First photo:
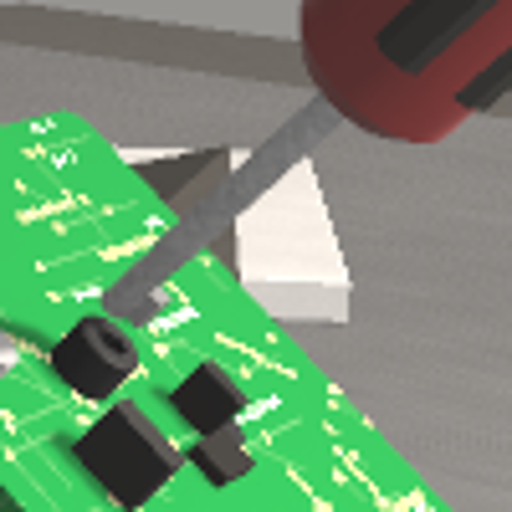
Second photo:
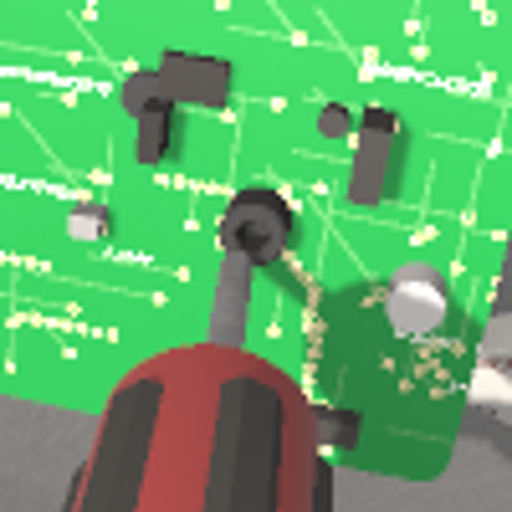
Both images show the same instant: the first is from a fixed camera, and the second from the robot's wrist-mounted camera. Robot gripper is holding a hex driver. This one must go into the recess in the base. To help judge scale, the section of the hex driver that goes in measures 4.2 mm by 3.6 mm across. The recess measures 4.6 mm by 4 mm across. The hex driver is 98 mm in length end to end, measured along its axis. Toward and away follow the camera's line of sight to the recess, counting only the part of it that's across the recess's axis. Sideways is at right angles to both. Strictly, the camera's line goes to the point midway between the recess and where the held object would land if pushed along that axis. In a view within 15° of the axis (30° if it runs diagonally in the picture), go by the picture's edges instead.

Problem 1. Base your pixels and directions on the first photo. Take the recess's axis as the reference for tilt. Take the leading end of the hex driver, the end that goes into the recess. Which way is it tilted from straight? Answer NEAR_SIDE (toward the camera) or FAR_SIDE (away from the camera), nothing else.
FAR_SIDE
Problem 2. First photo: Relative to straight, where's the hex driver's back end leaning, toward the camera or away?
It's leaning toward the camera.
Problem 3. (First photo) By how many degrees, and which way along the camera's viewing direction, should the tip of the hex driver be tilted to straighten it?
6° toward the camera
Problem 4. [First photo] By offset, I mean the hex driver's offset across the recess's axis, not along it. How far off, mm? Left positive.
2.6 mm
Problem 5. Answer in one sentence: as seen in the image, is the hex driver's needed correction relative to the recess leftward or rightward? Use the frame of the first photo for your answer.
Its needed correction is rightward.
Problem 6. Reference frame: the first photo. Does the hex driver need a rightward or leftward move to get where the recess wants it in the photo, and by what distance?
Rightward, 2.6 mm
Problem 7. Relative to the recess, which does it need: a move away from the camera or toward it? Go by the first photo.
toward
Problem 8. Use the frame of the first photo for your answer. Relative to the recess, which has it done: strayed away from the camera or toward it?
away
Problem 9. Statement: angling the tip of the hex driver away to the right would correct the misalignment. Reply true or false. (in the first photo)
true
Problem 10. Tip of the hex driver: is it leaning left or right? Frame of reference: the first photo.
Left.
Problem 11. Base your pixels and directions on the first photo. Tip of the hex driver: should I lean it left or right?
Right.
